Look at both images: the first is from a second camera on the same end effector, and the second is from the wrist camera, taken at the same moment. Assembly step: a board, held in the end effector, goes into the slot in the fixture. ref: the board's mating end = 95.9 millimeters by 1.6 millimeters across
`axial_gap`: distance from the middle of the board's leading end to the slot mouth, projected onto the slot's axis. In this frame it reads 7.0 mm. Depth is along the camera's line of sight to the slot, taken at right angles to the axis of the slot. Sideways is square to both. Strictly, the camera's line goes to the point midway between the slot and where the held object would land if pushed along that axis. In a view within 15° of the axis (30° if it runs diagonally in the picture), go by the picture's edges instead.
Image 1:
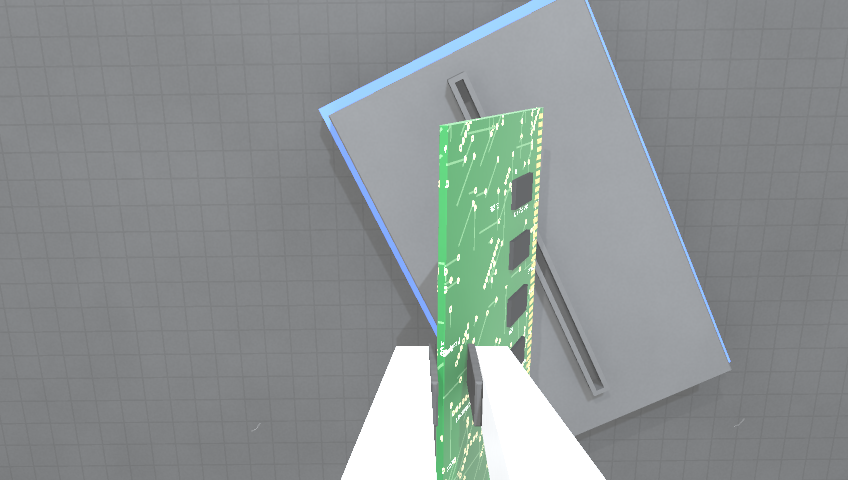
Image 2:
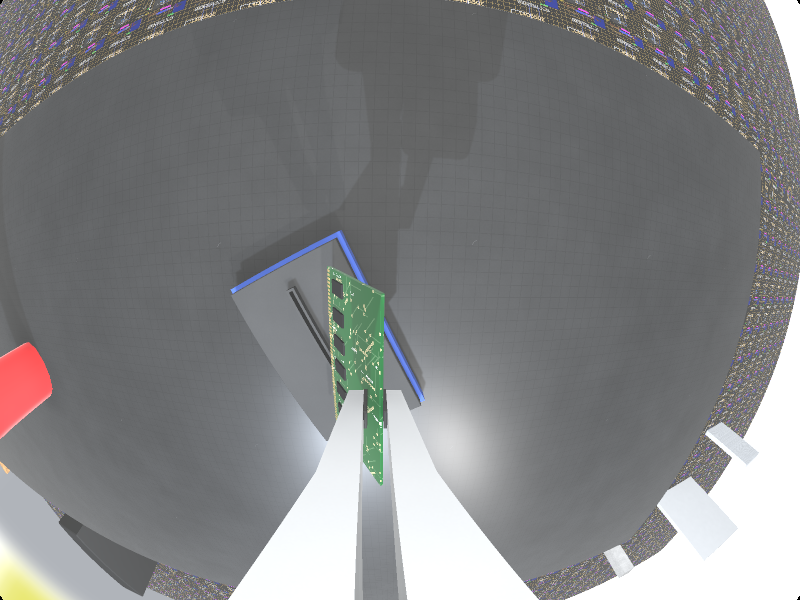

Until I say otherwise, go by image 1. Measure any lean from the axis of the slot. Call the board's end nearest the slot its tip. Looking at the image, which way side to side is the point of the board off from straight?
Right
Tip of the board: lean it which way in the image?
Left
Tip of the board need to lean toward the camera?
Yes
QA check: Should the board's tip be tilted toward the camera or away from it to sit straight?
The tip should be tilted 15° toward the camera.
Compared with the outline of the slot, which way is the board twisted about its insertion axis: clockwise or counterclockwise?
It's twisted clockwise.
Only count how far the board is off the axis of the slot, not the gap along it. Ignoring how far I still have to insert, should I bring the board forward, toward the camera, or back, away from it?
I should bring it forward.
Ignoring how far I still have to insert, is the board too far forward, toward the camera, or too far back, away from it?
It's too far back.
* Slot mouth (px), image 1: [534, 244]
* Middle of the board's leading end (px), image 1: [531, 291]
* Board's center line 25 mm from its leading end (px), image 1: [500, 324]
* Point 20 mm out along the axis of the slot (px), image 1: [549, 267]
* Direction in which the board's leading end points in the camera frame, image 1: [0.45, -0.22, 0.87]
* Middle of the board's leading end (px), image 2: [331, 352]
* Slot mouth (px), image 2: [331, 363]
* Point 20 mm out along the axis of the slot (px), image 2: [327, 381]
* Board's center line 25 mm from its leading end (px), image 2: [349, 372]
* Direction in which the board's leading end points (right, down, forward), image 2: [-0.51, -0.26, 0.82]
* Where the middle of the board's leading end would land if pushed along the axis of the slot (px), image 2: [333, 347]
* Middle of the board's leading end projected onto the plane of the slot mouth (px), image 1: [526, 282]
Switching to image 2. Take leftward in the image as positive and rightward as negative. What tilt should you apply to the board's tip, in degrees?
-25°
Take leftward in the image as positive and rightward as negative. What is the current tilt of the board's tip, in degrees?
25°
